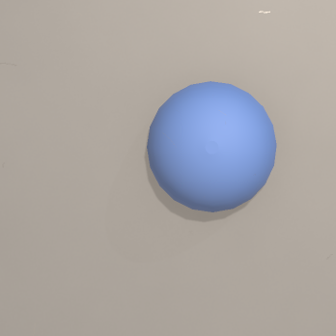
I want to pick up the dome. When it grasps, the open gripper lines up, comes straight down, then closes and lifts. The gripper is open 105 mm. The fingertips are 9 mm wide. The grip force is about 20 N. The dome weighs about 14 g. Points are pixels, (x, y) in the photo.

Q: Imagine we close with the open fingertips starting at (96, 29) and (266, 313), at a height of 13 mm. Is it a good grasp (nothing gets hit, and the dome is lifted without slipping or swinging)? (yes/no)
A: no
